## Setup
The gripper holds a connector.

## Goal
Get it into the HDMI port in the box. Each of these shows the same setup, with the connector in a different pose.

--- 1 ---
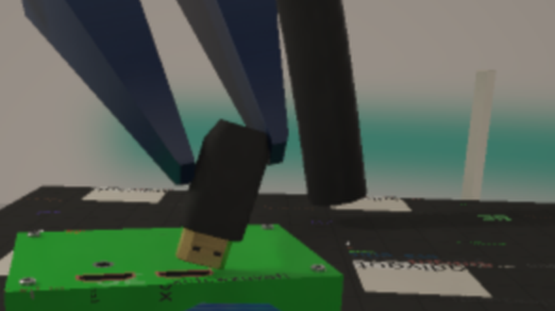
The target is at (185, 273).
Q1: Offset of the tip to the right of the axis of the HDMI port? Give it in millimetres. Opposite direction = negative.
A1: 4

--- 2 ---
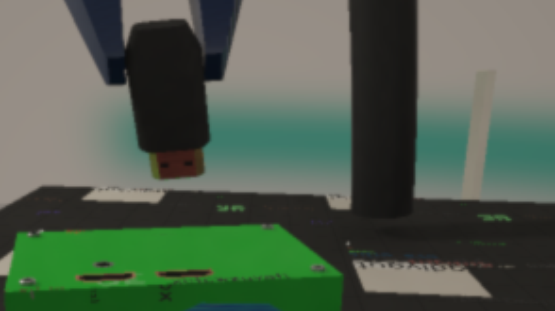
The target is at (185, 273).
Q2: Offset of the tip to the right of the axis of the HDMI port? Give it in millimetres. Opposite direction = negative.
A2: -2

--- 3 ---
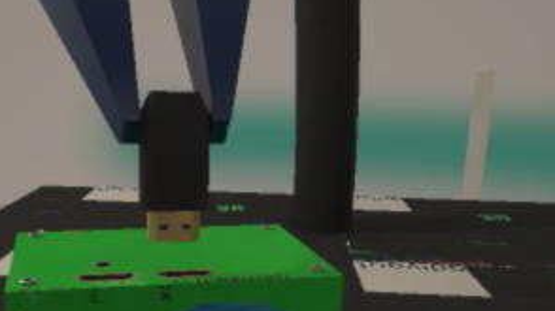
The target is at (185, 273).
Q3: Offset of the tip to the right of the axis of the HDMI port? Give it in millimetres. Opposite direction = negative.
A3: -3

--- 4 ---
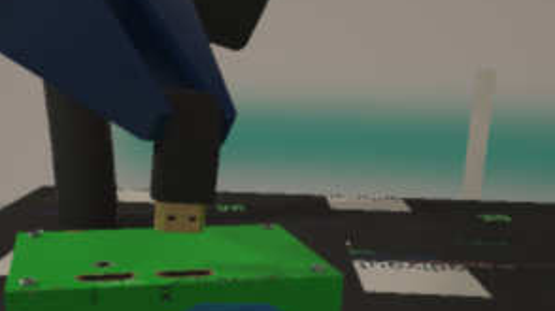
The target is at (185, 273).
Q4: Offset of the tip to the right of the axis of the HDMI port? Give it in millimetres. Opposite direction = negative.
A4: -2

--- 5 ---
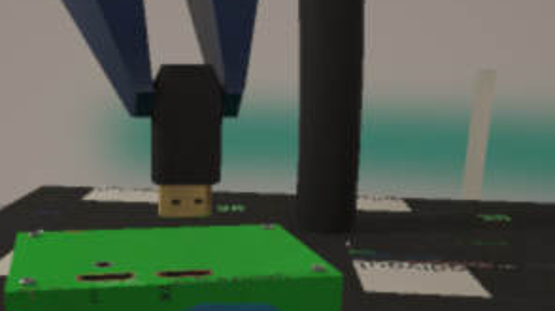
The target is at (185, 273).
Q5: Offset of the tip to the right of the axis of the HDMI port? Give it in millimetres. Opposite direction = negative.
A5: 0
